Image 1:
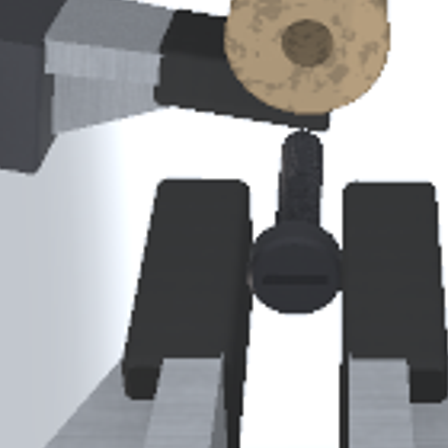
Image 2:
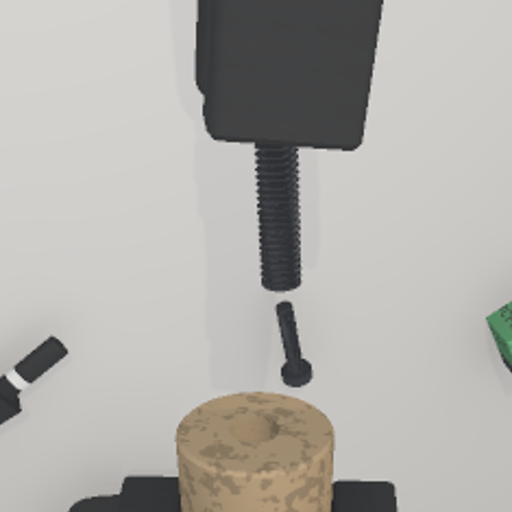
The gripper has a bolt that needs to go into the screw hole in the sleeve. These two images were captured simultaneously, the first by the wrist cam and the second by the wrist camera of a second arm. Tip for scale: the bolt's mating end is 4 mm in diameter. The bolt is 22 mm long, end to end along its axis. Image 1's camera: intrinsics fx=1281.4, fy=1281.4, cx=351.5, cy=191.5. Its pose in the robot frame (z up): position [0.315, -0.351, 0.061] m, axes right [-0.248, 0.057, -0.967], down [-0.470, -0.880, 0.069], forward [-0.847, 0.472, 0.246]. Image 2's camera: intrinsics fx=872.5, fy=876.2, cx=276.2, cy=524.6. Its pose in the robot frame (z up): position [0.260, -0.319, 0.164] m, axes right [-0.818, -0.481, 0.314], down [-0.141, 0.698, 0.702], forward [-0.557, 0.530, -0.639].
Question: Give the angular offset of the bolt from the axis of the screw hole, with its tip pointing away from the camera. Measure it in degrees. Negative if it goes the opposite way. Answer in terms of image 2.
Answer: 0
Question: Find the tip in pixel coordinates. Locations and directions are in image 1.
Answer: (302, 147)
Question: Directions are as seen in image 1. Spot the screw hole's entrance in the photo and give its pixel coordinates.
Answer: (307, 43)
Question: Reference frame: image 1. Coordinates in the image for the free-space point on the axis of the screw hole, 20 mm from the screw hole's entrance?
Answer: (300, 143)
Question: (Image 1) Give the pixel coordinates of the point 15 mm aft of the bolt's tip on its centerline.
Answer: (297, 235)
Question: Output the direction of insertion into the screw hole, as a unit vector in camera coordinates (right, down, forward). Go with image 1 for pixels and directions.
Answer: [0.00, -0.55, 0.84]
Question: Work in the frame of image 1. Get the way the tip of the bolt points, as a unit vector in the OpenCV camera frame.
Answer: [-0.01, -0.51, 0.86]
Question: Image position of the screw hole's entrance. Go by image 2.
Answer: (255, 429)
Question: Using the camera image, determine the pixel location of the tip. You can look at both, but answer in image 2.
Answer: (281, 284)
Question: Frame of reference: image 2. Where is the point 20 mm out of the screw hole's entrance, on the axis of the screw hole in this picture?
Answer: (251, 244)
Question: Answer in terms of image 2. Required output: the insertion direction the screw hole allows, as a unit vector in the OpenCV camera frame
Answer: [0.00, 0.79, 0.61]
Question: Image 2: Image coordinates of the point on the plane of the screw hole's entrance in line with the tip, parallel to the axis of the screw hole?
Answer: (281, 427)
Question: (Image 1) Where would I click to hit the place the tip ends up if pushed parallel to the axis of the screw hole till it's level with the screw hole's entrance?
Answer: (307, 68)
